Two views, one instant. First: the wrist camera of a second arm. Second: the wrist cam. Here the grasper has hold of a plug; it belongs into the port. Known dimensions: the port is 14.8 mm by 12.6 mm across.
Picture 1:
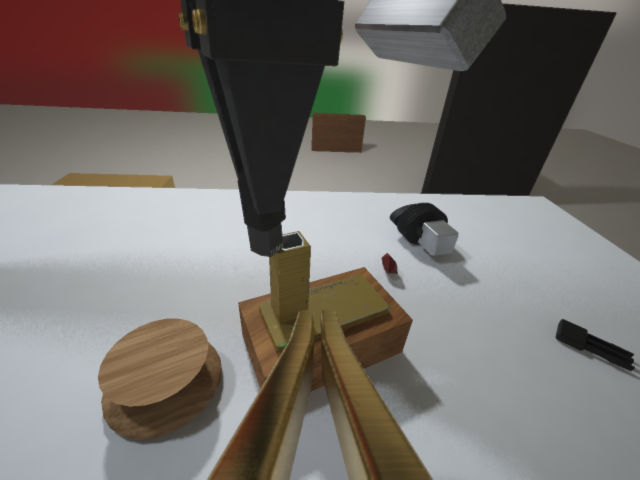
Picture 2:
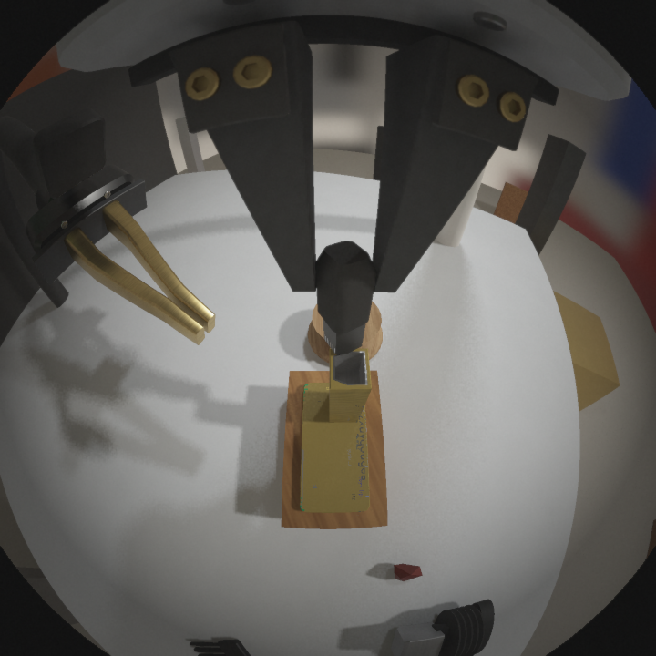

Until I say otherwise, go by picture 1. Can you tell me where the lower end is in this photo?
(268, 248)

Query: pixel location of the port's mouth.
(289, 241)

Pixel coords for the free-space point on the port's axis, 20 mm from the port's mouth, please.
(289, 210)

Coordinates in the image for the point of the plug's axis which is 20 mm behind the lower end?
(264, 216)

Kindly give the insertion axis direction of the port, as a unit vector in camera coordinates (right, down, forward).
[-0.06, 0.83, 0.56]

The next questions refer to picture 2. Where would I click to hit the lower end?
(341, 340)

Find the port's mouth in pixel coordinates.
(349, 367)

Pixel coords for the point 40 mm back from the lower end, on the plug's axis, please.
(345, 267)

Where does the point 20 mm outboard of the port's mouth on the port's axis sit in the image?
(354, 341)

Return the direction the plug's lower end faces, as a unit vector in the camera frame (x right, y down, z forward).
[0.01, 0.64, 0.77]

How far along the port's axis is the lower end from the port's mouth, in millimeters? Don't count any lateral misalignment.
0.7 mm

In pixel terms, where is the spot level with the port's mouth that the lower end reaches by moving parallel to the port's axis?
(341, 341)

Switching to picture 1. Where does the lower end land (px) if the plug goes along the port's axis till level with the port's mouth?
(268, 249)

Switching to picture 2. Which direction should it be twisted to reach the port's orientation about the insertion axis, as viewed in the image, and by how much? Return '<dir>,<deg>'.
clockwise,30

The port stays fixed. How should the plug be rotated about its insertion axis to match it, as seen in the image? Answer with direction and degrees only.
clockwise 30 degrees

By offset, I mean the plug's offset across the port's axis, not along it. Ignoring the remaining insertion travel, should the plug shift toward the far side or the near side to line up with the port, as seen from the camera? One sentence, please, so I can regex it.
It should shift toward the near side.

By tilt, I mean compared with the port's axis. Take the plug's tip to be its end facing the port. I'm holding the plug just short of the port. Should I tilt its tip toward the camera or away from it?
Away from the camera.

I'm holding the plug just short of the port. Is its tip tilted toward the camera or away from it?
Toward the camera.

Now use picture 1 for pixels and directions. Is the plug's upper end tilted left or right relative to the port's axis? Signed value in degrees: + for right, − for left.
-3
